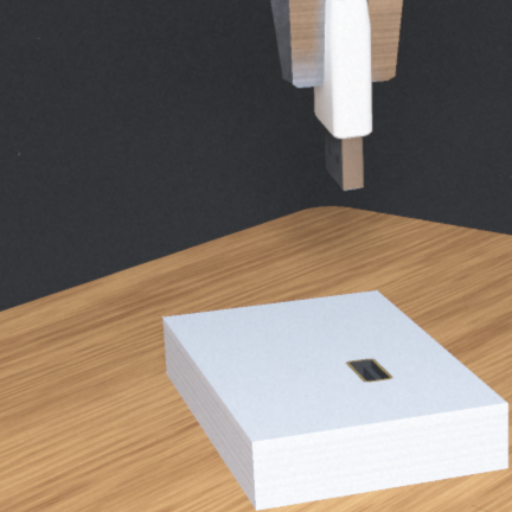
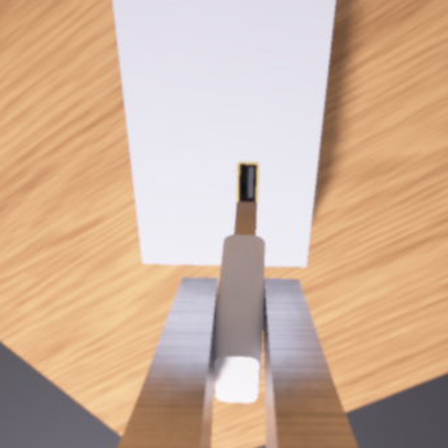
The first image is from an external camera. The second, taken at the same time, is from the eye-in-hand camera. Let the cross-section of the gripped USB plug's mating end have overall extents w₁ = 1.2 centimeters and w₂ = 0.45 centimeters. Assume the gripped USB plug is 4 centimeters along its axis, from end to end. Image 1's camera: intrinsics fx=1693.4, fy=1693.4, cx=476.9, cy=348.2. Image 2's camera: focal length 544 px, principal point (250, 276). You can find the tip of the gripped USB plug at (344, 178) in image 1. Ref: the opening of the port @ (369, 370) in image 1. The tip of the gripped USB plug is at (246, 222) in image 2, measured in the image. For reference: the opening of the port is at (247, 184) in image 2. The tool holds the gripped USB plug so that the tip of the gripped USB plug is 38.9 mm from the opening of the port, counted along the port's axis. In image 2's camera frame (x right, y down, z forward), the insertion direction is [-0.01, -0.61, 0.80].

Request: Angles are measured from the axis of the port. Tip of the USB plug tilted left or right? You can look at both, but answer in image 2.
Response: Right
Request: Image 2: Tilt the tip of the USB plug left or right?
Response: Left
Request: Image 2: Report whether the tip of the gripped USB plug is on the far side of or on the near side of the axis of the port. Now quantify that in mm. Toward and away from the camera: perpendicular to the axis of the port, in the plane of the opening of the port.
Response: 11 mm to the near side
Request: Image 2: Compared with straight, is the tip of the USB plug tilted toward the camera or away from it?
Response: The tip is tilted 9° toward the camera.
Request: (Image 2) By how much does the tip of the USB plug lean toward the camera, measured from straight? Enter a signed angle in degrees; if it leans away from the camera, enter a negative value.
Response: 9°
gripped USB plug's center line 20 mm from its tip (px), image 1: (342, 87)
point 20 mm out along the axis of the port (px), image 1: (366, 279)
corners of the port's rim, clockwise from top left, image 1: (348, 362), (371, 359), (390, 378), (366, 381)
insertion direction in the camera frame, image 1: [0.01, 0.94, 0.33]
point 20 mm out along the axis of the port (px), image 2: (247, 220)
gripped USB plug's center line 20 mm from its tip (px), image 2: (242, 291)
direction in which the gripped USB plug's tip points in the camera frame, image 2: [0.04, -0.73, 0.69]
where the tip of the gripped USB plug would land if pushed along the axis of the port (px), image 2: (246, 148)
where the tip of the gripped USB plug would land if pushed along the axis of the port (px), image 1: (350, 354)
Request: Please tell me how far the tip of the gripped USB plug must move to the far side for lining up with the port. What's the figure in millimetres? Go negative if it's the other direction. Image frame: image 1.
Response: -10
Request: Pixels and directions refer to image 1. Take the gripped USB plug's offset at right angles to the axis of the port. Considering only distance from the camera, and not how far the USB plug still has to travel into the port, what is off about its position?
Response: It is too far from the camera
